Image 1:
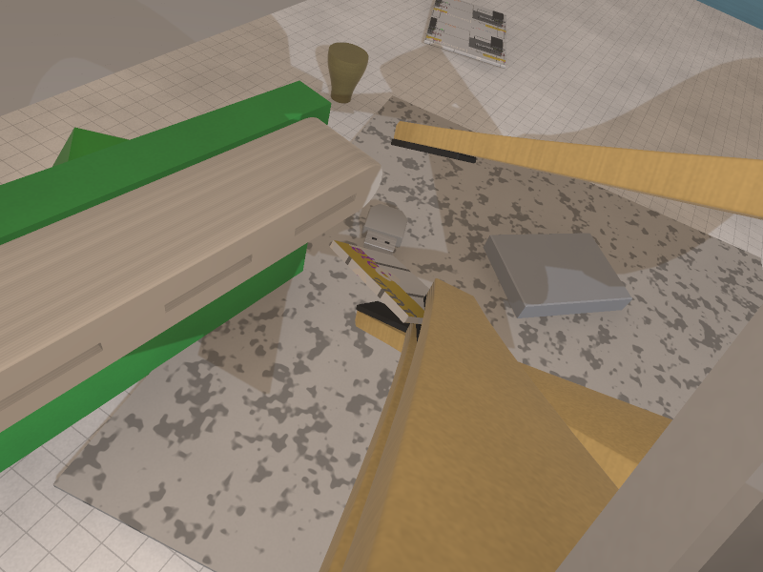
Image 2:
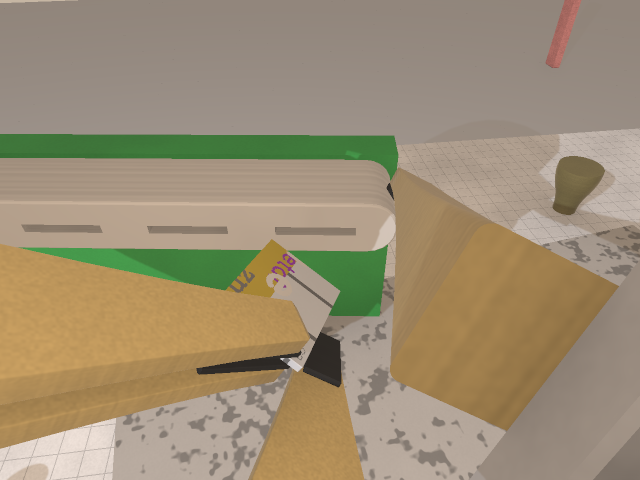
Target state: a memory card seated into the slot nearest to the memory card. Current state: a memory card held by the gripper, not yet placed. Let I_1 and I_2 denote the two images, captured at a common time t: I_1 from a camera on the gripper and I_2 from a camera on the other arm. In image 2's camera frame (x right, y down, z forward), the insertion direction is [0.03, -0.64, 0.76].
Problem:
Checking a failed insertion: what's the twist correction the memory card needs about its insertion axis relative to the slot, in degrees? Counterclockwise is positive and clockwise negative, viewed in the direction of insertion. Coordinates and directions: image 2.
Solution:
32.0°
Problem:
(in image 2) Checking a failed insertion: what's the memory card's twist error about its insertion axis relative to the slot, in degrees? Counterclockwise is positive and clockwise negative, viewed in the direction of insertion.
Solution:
-32.0°
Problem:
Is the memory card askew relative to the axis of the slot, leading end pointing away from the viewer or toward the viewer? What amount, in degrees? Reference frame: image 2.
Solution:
away, 11.3°
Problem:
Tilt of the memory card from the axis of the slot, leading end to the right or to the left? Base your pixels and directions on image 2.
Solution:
right
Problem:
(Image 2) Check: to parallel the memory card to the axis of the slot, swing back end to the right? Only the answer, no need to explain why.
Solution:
yes
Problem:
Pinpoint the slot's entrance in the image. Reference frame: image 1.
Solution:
(326, 213)
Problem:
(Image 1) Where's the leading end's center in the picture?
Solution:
(362, 250)
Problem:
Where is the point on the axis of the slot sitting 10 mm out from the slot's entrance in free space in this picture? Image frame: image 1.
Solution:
(352, 233)
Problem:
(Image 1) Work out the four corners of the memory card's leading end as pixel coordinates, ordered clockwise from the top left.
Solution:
(333, 239), (392, 254), (388, 260), (329, 246)
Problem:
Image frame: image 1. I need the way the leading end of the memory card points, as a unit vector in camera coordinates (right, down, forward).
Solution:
[-0.58, -0.57, 0.58]
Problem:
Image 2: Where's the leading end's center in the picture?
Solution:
(304, 267)
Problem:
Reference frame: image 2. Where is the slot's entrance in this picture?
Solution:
(315, 231)
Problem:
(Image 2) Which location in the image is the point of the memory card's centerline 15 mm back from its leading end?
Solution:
(284, 296)
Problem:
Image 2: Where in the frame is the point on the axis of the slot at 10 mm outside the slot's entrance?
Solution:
(314, 252)
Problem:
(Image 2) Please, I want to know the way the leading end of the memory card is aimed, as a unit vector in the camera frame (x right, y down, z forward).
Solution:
[0.30, -0.44, 0.84]
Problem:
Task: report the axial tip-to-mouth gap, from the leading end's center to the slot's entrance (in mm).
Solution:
16.2 mm
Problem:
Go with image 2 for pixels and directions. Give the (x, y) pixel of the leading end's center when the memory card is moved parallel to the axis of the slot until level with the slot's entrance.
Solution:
(307, 231)
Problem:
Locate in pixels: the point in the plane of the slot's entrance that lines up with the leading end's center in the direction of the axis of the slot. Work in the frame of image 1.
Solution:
(320, 217)
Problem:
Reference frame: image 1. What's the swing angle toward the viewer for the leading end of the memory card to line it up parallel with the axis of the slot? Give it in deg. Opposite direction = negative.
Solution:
+19.7
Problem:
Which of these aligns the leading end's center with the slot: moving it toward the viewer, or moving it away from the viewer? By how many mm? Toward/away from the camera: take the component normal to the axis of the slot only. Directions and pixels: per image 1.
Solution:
away, 1.7 mm
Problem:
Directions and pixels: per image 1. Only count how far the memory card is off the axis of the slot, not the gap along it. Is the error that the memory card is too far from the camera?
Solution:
No
